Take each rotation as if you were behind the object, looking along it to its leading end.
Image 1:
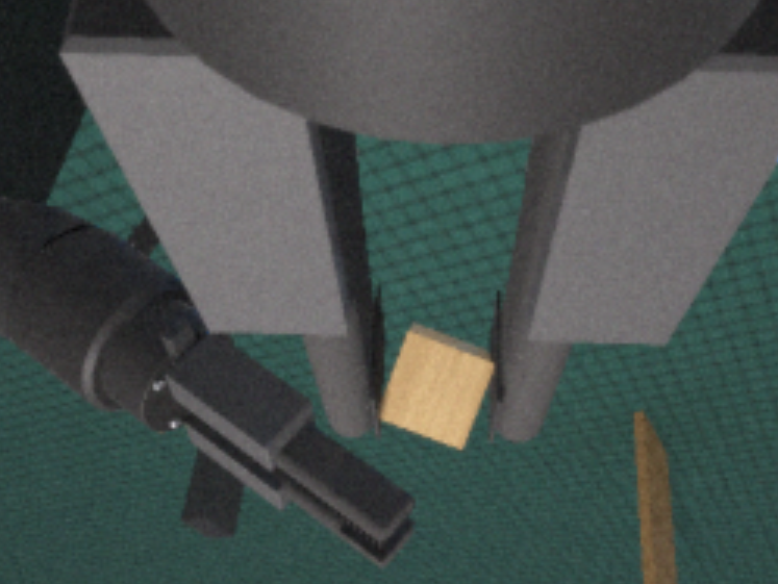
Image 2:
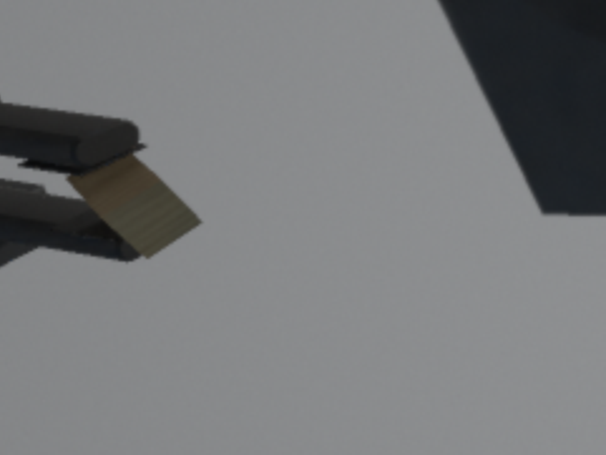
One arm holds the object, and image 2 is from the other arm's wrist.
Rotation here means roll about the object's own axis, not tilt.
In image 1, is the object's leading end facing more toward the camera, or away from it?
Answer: away

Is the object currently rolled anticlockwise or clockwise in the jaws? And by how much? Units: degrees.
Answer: clockwise, 19°

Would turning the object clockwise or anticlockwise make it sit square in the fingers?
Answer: anticlockwise
